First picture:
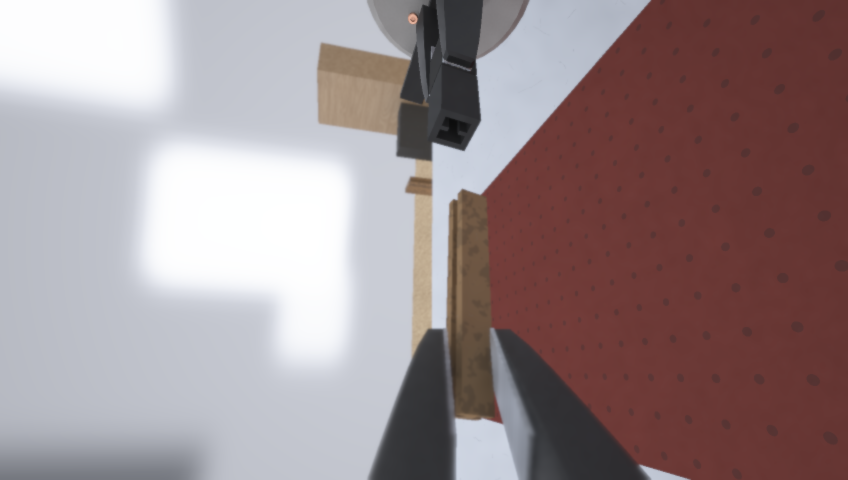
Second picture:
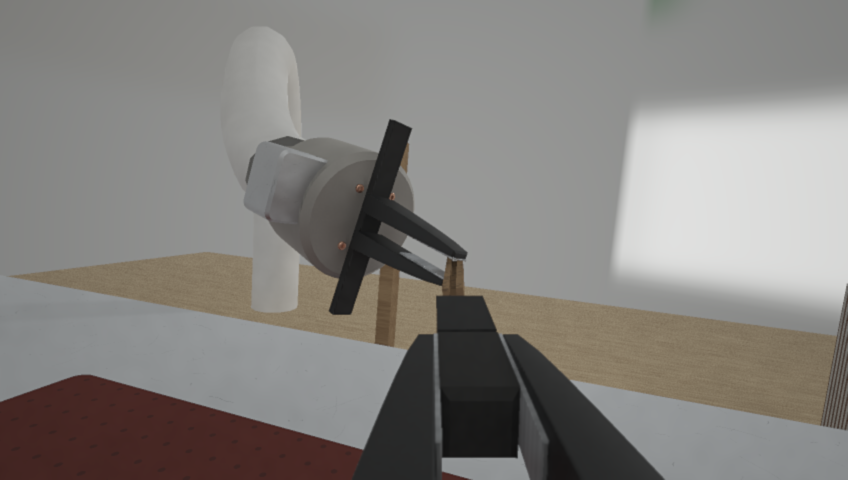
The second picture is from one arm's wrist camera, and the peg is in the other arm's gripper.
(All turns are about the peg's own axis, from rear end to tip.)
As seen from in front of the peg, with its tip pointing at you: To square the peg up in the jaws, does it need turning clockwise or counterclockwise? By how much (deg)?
26 degrees clockwise
